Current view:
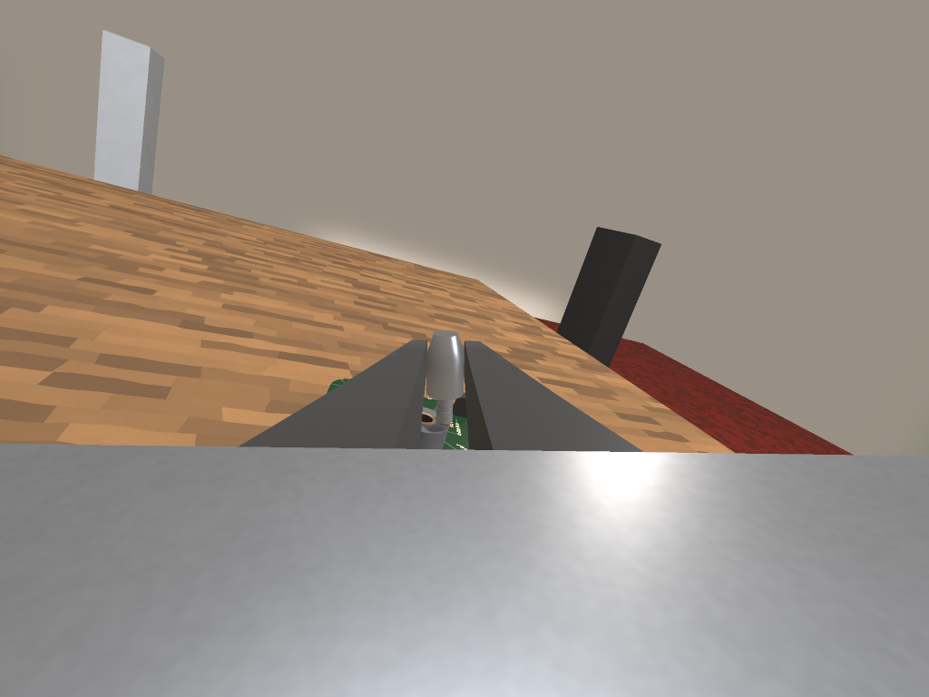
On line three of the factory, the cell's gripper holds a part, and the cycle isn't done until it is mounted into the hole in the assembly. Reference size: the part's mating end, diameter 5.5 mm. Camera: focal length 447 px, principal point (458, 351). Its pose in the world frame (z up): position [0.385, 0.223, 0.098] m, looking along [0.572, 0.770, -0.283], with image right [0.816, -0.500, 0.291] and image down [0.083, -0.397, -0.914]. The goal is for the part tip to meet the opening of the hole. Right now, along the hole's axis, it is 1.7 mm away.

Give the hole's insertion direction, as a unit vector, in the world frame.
[0.00, 0.00, -1.00]
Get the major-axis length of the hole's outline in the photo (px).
18 px
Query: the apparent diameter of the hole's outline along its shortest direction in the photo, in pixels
8 px
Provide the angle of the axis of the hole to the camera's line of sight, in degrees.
64°
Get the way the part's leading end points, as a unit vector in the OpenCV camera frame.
[-0.03, 0.95, 0.30]
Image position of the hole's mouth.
(424, 418)
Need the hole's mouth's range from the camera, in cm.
15.7 cm
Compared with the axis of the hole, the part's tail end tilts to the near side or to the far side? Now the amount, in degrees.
Near side, 2°
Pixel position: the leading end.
(444, 422)
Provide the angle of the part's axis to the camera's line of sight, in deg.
63°
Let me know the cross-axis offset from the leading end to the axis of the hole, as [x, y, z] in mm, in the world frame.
[-4.4, 6.0, 0.0]
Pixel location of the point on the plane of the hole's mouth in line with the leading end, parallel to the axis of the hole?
(442, 427)
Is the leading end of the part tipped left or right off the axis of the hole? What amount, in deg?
Right, 15°
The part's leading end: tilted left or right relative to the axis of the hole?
Right
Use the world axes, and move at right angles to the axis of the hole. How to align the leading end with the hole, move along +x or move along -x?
-x
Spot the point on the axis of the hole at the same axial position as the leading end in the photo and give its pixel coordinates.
(425, 413)
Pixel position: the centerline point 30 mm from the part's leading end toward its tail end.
(446, 337)
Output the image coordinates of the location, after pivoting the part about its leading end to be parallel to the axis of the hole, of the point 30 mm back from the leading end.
(470, 341)
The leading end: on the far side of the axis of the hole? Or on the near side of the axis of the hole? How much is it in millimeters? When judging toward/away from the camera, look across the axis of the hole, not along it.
Near side, 2.2 mm
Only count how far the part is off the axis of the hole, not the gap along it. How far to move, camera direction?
2.2 mm away from the camera.
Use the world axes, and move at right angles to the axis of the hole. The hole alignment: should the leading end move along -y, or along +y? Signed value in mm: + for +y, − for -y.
6.0
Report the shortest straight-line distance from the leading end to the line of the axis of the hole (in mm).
7.4 mm
